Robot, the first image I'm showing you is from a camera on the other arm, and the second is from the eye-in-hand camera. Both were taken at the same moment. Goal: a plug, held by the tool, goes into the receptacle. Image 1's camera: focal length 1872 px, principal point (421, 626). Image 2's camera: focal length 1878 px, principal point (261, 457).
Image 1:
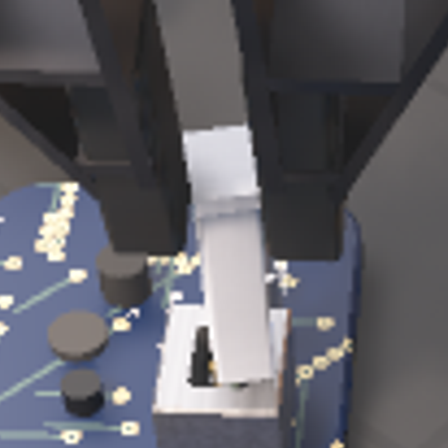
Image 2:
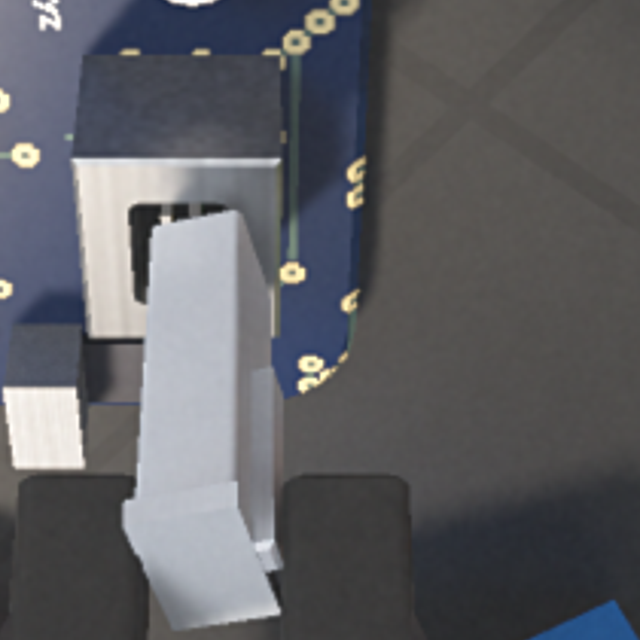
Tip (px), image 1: (241, 354)
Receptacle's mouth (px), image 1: (222, 356)
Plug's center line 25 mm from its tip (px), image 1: (223, 186)
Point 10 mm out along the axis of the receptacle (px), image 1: (214, 293)
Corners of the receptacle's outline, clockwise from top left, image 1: (196, 325), (257, 327), (248, 388), (186, 386)
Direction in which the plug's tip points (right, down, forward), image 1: [0.00, 0.58, 0.82]
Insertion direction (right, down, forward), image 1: [0.00, 0.58, 0.82]
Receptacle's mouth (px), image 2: (180, 255)
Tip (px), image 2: (212, 262)
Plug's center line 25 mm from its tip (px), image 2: (205, 531)
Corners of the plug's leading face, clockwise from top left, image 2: (149, 224), (240, 206), (272, 299), (186, 316)
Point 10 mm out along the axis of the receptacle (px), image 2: (175, 353)
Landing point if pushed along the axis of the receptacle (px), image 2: (212, 257)
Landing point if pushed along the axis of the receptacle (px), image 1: (242, 358)

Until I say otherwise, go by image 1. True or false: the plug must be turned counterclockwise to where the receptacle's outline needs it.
False

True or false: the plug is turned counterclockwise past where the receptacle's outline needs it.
True

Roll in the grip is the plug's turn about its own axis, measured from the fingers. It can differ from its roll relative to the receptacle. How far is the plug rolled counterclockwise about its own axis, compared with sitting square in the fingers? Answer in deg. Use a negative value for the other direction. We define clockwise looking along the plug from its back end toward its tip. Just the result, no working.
+15

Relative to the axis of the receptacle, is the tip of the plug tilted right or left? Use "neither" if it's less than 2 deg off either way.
neither

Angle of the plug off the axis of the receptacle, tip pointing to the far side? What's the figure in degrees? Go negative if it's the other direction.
0
